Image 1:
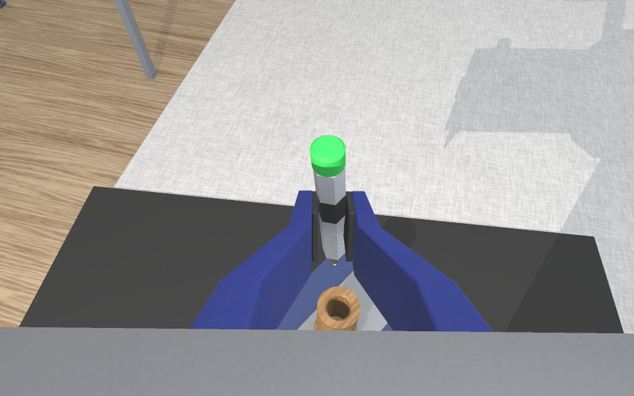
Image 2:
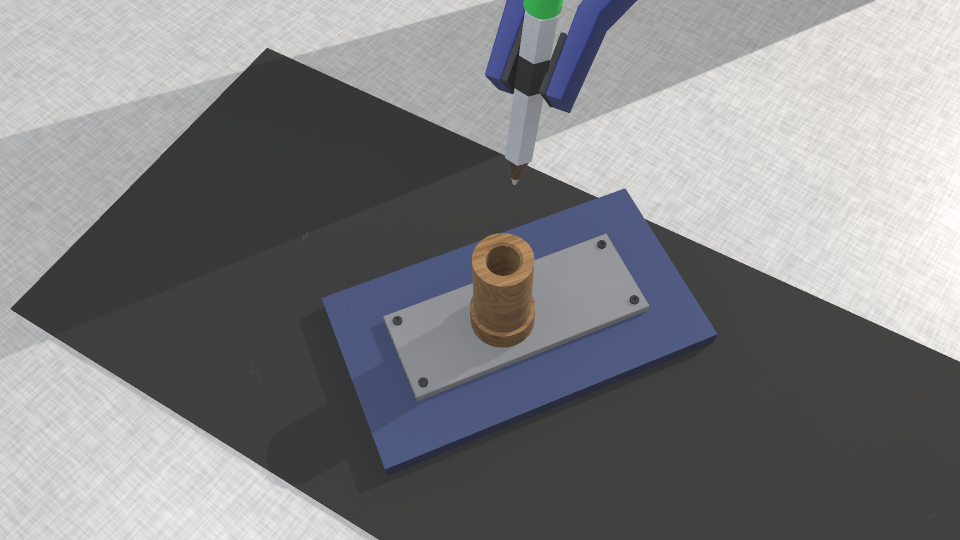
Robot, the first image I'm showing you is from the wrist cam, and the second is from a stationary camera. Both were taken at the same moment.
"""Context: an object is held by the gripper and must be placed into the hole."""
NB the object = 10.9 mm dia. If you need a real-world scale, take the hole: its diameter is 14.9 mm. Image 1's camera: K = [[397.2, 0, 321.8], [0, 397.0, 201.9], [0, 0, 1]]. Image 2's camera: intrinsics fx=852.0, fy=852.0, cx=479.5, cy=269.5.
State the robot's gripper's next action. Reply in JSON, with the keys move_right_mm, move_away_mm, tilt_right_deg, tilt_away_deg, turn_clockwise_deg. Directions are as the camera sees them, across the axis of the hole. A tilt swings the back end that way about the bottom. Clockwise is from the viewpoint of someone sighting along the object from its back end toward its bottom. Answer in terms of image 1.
{"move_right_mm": 4.9, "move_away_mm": -0.9, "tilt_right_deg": 4, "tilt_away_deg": 3, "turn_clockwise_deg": 0}
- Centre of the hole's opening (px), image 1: (338, 306)
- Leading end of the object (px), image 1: (335, 264)
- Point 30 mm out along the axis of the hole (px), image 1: (341, 288)
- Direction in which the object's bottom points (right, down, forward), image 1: [0.05, 0.52, 0.85]
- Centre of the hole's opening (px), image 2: (503, 259)
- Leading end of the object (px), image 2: (514, 183)
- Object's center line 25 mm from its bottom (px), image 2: (521, 139)
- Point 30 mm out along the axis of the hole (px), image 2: (503, 219)
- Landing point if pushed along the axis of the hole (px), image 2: (511, 266)
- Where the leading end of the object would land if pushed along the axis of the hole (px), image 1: (330, 304)
